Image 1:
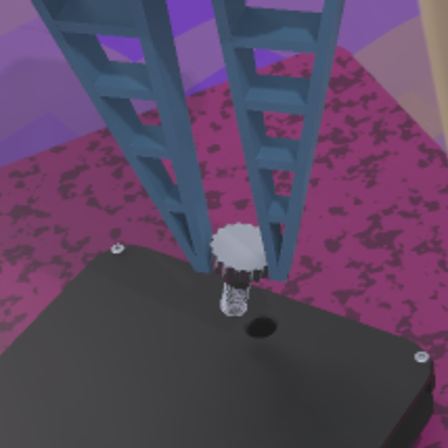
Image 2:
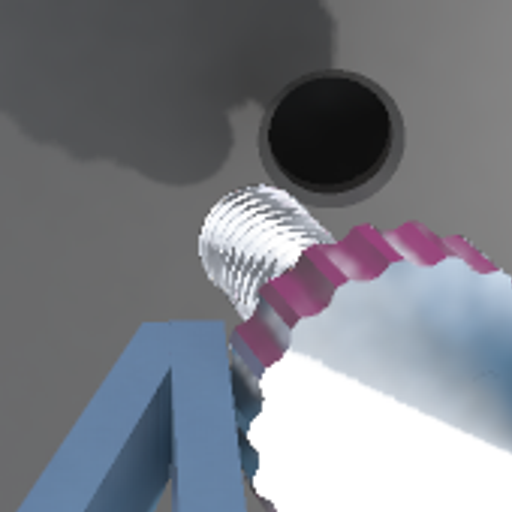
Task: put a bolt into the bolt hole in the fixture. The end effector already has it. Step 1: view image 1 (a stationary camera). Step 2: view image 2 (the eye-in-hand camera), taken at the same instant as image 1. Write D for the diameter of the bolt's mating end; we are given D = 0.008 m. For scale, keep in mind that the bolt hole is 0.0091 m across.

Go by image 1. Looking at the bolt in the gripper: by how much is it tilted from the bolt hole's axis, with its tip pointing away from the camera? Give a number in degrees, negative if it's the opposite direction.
7

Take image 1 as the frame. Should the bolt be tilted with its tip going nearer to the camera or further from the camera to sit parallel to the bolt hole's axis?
Nearer

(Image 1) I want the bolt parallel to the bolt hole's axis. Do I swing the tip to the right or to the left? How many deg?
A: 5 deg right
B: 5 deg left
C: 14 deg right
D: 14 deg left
C

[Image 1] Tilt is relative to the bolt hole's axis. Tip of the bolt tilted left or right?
Left

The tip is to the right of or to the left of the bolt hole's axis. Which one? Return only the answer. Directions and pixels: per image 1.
Left

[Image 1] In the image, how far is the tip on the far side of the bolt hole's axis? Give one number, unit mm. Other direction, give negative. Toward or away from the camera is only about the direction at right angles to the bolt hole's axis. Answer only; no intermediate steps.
-0.3
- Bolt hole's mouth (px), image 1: [261, 325]
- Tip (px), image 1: [233, 307]
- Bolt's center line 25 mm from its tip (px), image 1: [242, 252]
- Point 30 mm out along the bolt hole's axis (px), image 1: [247, 255]
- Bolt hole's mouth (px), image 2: [331, 139]
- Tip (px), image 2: [251, 236]
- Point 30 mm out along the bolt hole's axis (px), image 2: [381, 315]
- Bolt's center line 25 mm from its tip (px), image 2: [396, 400]
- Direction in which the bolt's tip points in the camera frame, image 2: [-0.27, -0.24, 0.93]
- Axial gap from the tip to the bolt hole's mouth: 10.3 mm
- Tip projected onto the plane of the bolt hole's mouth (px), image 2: [243, 182]
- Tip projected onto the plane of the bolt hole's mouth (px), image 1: [238, 331]
